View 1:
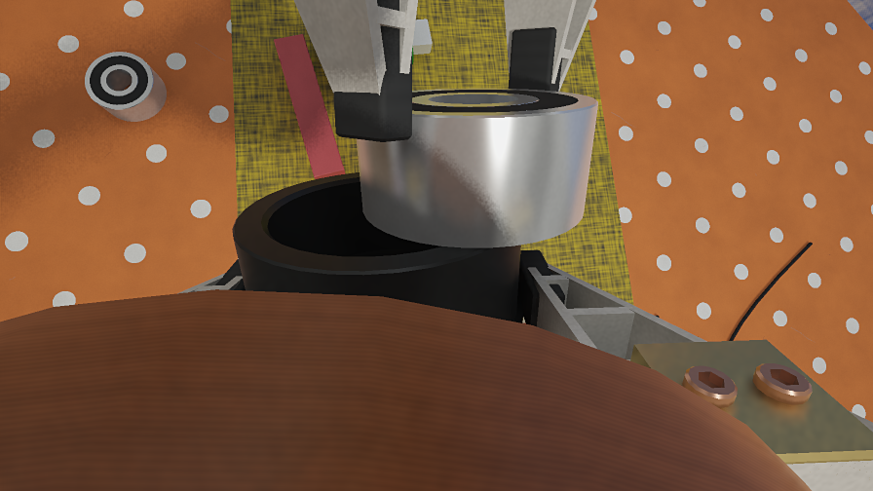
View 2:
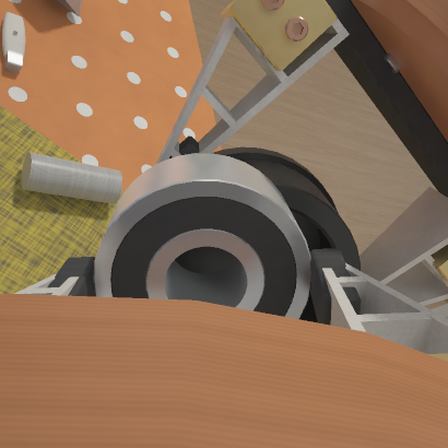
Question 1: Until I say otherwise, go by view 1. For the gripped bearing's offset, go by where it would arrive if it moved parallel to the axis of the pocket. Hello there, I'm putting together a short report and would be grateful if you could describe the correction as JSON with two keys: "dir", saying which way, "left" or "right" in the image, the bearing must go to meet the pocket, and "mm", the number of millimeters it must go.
{"dir": "left", "mm": 18}
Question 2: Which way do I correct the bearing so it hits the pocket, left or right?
left
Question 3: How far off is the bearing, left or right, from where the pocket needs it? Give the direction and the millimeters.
18 mm right
